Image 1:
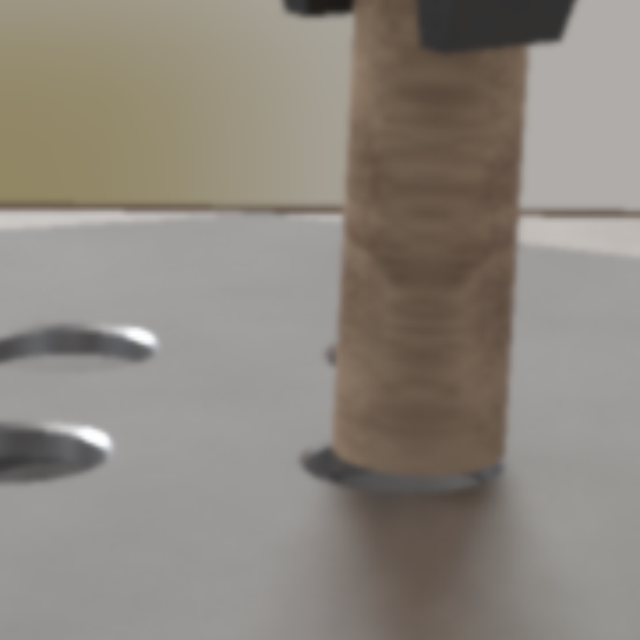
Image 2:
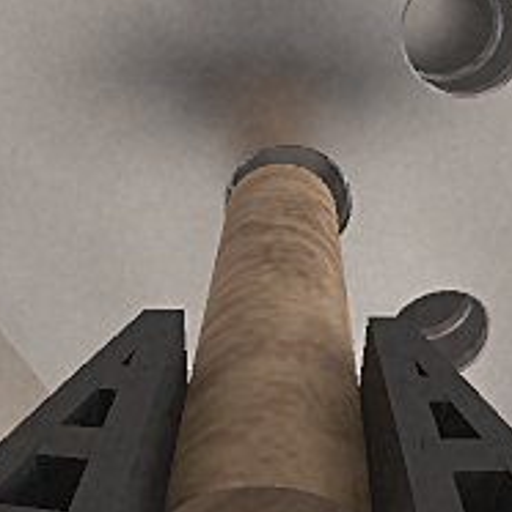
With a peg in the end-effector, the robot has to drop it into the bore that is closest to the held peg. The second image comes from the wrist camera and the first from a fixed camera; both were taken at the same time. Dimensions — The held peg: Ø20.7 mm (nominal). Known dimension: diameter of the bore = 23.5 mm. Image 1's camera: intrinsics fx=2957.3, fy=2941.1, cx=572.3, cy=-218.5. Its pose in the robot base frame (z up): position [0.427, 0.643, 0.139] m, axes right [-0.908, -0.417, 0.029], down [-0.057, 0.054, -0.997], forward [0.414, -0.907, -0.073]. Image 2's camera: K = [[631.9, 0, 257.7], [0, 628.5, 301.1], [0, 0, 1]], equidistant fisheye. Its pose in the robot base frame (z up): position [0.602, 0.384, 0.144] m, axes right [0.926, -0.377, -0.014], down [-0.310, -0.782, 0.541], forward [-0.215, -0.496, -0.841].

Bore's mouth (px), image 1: [403, 460]
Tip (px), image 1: [418, 447]
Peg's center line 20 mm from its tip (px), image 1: [427, 283]
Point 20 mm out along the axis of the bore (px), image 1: [407, 296]
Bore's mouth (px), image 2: [288, 205]
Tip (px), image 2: [281, 214]
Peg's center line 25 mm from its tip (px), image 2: [278, 282]
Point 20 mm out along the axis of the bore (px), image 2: [291, 254]
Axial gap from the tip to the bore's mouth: 2 mm
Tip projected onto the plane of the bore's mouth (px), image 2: [281, 210]
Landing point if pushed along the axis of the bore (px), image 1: [418, 461]
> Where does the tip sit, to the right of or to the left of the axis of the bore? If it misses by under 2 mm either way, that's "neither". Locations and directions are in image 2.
neither
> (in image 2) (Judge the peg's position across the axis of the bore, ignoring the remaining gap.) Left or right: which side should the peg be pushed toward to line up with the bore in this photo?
right
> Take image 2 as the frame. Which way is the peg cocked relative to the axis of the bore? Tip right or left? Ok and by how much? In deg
2° right
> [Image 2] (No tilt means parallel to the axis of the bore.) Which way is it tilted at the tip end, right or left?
right
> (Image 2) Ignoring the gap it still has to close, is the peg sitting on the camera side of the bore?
No
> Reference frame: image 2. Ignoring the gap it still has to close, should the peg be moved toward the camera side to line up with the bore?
Yes
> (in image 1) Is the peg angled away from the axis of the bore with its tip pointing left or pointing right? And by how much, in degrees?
2° left
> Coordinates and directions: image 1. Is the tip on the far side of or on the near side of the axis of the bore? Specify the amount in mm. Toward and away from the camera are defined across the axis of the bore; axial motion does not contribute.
0 mm
